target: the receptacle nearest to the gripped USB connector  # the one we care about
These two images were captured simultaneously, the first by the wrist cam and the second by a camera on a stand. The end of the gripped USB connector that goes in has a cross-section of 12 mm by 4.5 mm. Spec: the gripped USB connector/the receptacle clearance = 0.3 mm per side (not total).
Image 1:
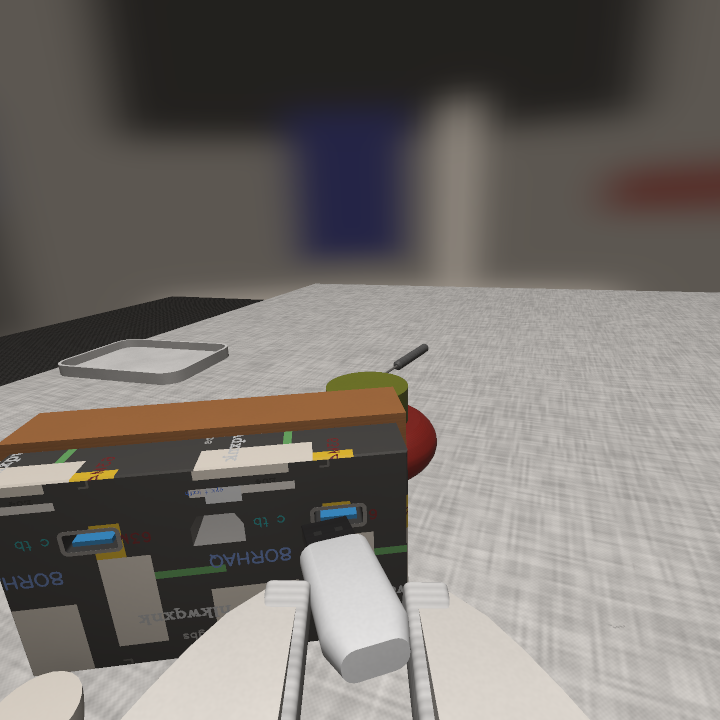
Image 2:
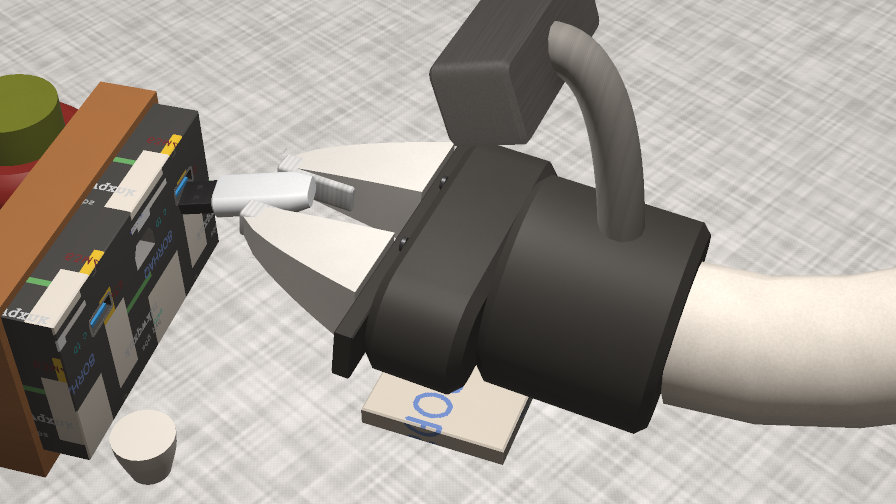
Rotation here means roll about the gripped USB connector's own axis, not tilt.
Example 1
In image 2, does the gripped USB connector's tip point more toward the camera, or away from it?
away
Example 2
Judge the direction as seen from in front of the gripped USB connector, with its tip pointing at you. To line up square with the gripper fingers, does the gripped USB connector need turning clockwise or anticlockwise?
anticlockwise
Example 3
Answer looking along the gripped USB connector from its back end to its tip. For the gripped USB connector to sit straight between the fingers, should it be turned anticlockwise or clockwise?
clockwise
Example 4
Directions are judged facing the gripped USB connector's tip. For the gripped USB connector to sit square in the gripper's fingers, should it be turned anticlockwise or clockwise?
anticlockwise
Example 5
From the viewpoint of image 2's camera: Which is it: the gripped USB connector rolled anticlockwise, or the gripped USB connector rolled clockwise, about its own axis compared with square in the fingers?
anticlockwise
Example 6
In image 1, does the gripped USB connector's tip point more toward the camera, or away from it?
away
